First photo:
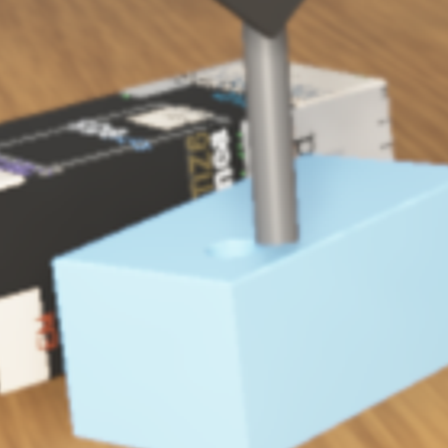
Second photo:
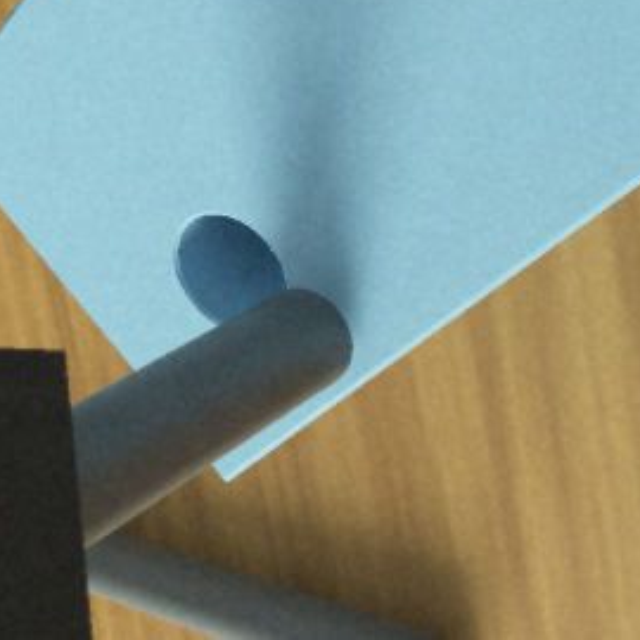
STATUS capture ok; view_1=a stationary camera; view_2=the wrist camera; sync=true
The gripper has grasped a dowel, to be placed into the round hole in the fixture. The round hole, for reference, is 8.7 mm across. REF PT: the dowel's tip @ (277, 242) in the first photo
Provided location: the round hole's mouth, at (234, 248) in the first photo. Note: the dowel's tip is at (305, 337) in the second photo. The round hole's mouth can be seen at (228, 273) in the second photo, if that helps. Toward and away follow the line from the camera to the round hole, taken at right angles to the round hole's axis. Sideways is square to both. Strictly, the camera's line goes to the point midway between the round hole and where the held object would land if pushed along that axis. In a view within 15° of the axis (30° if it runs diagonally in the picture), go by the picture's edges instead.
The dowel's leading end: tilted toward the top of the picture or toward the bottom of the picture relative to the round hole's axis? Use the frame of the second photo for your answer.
down
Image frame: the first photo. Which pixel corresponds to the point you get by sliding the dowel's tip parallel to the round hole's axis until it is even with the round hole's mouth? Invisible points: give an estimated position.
(277, 248)
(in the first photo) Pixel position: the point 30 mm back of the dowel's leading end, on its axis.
(265, 41)
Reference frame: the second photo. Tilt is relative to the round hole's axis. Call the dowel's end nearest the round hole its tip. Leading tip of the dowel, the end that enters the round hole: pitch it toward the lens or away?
Toward the lens
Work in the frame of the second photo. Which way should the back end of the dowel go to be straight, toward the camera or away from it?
Away from the camera, by 10°.
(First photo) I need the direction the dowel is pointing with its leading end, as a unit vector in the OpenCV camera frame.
[0.07, 0.99, 0.08]
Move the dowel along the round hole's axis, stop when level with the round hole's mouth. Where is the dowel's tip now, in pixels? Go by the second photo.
(311, 331)
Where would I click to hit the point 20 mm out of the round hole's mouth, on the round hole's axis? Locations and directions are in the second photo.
(45, 416)
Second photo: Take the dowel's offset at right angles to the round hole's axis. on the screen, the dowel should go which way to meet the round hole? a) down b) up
b
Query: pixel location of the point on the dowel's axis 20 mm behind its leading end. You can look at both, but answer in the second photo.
(137, 439)
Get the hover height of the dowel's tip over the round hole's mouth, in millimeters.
0.8 mm
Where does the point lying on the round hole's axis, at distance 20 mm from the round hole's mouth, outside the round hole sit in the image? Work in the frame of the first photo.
(221, 119)
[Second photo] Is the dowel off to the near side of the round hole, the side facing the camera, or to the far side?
near
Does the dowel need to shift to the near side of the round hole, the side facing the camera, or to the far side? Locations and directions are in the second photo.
far
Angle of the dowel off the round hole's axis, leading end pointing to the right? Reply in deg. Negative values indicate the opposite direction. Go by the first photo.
-2
